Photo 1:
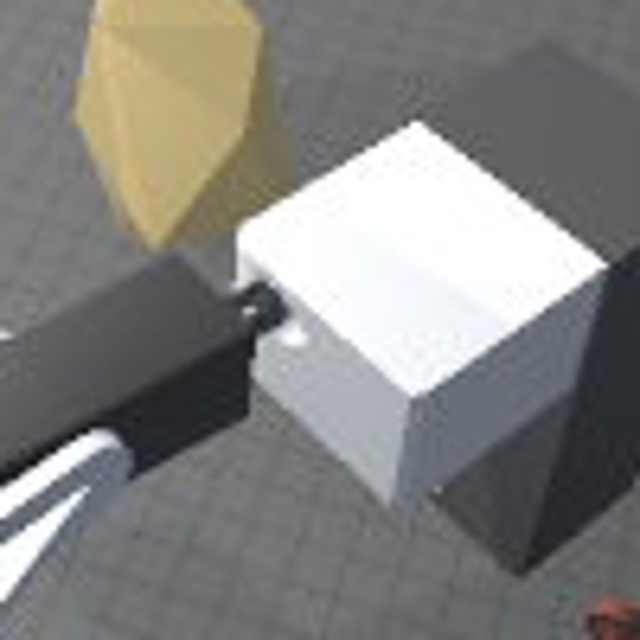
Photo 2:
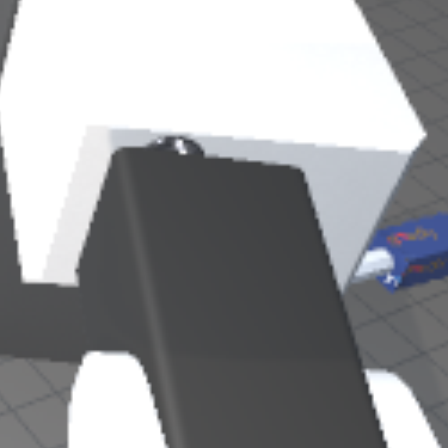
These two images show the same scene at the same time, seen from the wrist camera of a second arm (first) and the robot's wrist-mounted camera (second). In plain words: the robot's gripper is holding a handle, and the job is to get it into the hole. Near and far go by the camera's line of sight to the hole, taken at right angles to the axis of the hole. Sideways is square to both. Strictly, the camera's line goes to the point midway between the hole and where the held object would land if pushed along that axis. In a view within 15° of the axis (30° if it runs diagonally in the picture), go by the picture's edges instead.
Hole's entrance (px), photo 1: [283, 322]
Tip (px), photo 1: [271, 301]
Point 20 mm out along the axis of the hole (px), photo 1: [182, 386]
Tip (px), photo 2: [170, 160]
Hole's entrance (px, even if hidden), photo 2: [165, 182]
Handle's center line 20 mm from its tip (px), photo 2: [197, 277]
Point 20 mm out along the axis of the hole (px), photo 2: [200, 302]
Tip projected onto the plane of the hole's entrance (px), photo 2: [167, 150]
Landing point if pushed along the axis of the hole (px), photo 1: [280, 295]
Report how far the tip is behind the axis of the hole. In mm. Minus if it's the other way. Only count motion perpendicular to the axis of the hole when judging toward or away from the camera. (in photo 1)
-4
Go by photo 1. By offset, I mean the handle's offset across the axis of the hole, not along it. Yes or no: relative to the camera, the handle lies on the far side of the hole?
No
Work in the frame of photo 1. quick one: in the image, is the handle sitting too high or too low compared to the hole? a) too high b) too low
a
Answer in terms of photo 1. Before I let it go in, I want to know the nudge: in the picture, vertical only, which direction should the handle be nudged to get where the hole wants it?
Down
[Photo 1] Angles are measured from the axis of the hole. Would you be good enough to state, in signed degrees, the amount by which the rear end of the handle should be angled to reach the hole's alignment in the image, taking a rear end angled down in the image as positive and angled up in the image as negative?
+3°
